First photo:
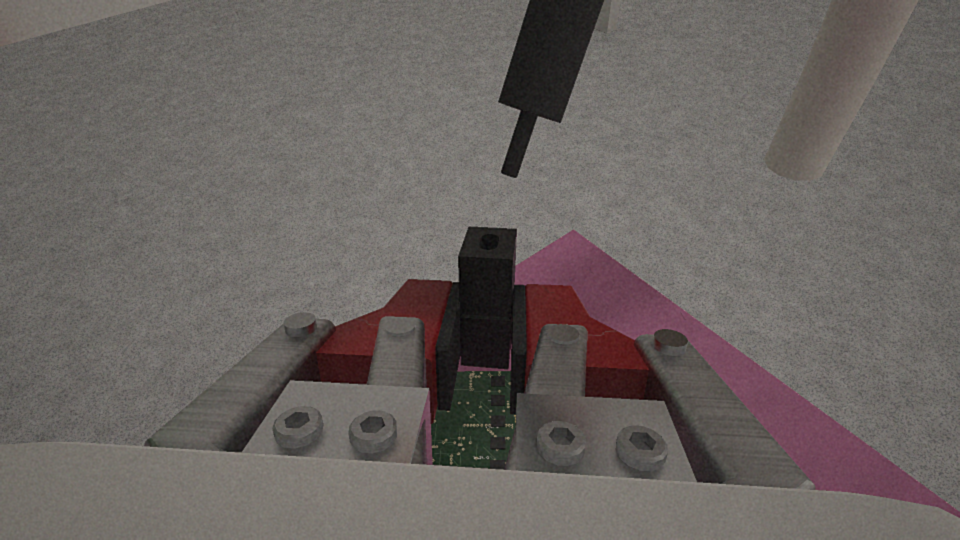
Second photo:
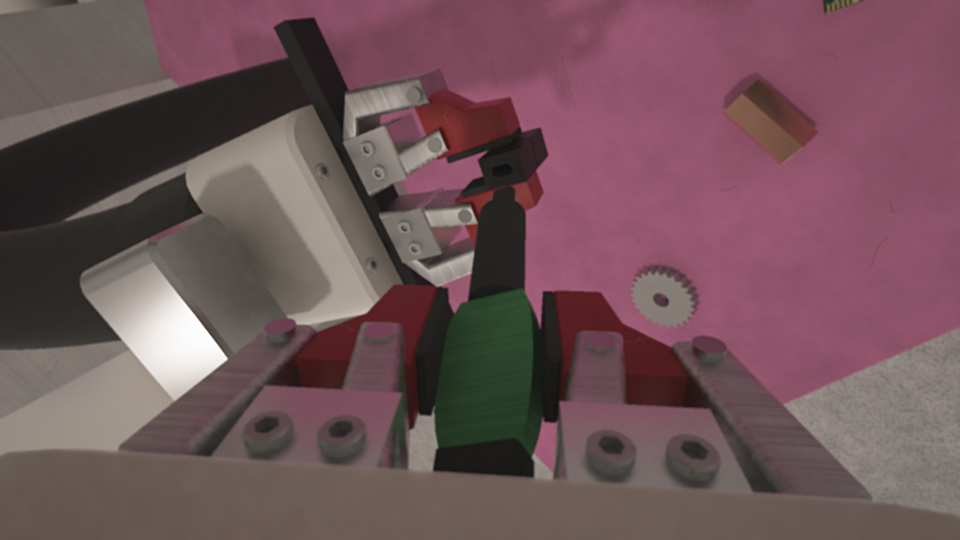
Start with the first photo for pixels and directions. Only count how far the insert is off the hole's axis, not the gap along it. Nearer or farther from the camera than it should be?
farther
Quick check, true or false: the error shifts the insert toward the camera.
False
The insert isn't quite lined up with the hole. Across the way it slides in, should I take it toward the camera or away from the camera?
toward
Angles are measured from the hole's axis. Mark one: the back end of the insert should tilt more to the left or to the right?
left
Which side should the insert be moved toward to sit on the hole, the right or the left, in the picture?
left
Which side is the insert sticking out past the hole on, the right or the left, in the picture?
right
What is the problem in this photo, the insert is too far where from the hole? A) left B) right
B
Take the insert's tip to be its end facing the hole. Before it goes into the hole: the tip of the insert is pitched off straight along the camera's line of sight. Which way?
Toward the lens
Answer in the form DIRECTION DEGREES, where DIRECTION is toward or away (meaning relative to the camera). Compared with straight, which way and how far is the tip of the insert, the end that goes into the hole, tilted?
toward 11.3
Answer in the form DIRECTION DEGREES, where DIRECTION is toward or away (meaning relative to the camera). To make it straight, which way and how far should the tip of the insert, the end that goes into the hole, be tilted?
away 11.3
